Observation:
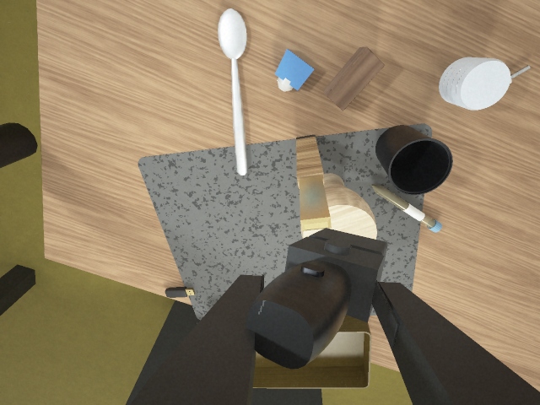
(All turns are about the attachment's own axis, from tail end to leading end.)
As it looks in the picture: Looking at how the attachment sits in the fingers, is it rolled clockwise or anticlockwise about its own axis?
Clockwise
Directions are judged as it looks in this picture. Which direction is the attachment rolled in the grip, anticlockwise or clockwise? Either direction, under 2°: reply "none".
Clockwise
